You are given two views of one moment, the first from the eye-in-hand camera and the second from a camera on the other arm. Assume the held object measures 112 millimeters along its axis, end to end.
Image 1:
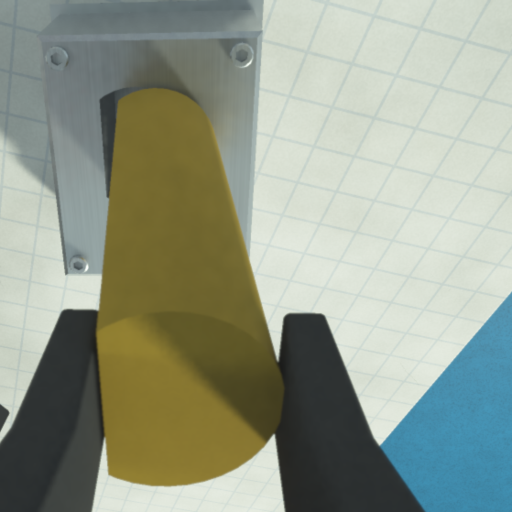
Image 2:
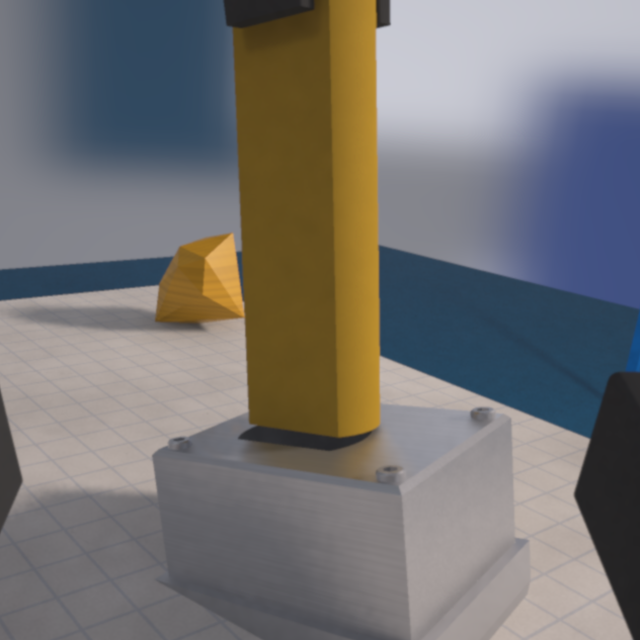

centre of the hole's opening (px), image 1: (138, 150)
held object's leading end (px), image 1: (155, 150)
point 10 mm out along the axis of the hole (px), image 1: (135, 161)
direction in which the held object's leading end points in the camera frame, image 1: [-0.02, -0.58, 0.82]
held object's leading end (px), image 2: (313, 422)
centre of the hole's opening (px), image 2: (304, 433)
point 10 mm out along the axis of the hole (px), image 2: (300, 397)
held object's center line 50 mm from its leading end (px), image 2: (309, 236)
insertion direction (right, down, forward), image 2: [0.10, 0.97, 0.22]
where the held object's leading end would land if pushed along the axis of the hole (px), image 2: (314, 428)
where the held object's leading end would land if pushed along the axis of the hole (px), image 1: (155, 148)
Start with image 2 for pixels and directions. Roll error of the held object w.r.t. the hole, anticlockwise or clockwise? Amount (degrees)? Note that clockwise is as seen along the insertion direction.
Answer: clockwise, 0.7°
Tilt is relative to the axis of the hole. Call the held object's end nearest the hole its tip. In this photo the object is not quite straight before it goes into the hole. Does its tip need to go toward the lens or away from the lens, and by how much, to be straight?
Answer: Away from the lens, 2.7°
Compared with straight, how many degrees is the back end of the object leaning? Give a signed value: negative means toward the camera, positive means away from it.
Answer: +2.7°
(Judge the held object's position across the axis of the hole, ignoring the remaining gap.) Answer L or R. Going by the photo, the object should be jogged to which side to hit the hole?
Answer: L
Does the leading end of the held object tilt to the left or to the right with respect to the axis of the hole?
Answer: left
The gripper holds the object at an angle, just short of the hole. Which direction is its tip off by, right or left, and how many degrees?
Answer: Left, 3.5 degrees
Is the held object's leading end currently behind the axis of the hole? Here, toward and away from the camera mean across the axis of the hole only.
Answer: yes
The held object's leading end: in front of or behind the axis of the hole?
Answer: behind
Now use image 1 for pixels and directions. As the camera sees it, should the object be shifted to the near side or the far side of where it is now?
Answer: the far side
